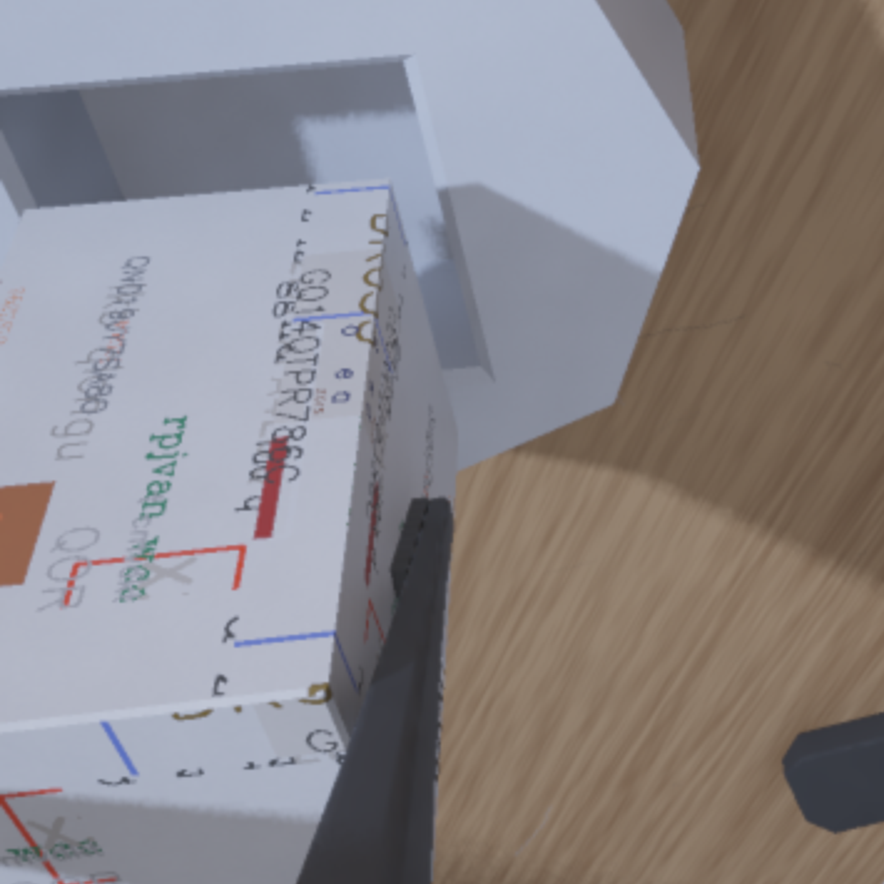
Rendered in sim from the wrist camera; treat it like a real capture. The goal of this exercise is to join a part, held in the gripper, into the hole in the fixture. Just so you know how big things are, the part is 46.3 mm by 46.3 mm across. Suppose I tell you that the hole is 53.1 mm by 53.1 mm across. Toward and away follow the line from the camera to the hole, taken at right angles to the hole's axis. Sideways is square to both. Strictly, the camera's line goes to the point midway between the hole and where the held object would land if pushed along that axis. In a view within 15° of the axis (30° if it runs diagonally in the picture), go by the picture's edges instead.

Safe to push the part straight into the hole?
Not yet. Shift the part 2.8 mm left and 6.4 mm towards the camera. Then push it straight in.

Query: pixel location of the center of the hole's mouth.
(254, 252)

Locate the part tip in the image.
(260, 328)

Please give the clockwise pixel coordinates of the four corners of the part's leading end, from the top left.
(32, 210), (387, 179), (454, 428), (149, 459)

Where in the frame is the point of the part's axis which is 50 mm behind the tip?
(206, 594)

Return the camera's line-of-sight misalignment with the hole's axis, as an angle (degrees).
38°

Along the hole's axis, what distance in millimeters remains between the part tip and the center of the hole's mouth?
8.4 mm

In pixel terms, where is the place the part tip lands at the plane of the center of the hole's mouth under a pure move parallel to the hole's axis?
(268, 292)

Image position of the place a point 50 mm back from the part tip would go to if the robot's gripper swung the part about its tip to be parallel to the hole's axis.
(206, 594)

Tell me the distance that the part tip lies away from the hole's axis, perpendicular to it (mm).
7.0 mm
